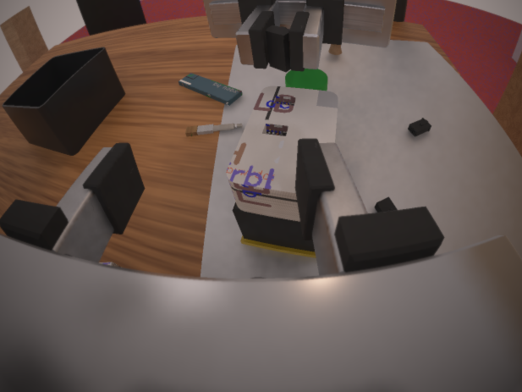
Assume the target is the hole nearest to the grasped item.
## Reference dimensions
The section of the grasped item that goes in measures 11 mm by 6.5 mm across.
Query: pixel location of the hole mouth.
(284, 100)

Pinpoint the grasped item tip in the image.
(281, 66)

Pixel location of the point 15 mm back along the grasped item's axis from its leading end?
(279, 41)

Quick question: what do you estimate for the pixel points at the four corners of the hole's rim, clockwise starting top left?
(275, 95), (296, 97), (294, 105), (273, 103)

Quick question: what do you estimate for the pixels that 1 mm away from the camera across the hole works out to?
1.1

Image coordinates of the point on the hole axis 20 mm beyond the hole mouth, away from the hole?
(283, 69)

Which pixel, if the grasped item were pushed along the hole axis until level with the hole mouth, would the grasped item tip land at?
(283, 98)

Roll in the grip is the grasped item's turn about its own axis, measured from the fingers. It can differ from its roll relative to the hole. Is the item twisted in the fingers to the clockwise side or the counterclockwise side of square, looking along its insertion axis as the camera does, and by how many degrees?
the clockwise side, 28 degrees

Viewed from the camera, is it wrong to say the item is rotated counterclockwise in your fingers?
Yes

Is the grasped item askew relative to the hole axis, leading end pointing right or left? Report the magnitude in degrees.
right, 2°

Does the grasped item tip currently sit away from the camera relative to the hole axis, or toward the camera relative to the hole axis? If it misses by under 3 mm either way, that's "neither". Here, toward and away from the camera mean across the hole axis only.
neither

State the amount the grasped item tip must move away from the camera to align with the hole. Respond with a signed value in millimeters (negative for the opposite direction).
-2.1

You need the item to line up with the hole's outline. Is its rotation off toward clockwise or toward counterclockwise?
It's off toward clockwise.

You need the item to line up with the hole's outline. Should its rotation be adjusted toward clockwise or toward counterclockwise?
It should be adjusted toward counterclockwise.
